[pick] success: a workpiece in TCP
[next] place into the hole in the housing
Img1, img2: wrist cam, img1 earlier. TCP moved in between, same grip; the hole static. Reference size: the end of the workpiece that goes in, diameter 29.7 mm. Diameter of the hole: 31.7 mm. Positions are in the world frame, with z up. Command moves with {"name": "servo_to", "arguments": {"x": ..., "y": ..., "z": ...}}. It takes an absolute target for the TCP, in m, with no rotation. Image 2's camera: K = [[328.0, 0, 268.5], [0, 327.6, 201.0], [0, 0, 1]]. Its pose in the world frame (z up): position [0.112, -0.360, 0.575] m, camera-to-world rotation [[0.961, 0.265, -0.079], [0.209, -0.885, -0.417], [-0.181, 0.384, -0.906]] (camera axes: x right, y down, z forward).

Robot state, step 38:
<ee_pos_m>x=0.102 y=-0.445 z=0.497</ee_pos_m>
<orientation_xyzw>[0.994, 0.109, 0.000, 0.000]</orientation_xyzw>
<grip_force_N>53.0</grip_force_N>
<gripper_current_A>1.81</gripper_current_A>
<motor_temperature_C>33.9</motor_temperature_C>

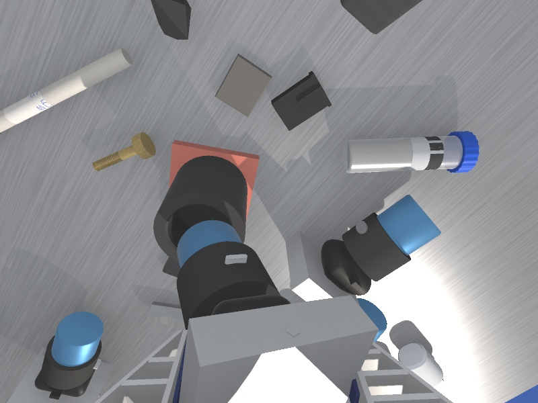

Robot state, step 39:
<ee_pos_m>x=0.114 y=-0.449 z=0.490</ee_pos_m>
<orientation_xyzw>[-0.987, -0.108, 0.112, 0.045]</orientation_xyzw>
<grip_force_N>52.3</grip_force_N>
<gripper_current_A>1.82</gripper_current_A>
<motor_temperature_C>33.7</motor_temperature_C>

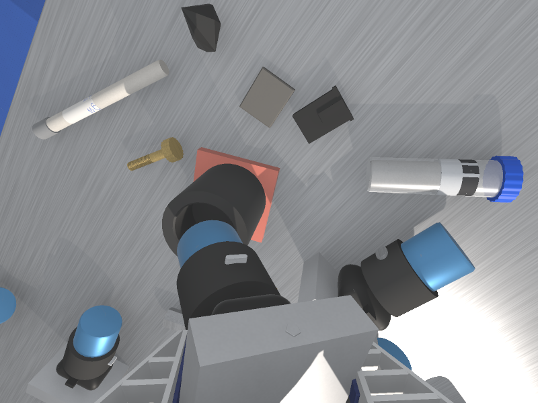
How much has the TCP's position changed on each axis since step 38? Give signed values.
x=0.012 y=-0.004 z=-0.007
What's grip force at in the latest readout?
52.3 N
